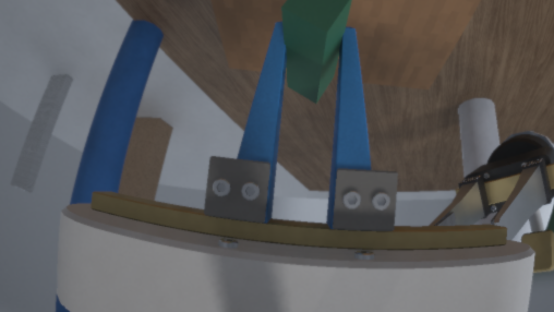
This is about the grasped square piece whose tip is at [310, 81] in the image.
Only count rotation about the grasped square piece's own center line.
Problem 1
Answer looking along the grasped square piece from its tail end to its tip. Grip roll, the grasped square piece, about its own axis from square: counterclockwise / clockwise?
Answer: Clockwise
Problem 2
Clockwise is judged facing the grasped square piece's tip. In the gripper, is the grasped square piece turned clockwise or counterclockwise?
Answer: Counterclockwise
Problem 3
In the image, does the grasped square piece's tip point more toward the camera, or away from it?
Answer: Away
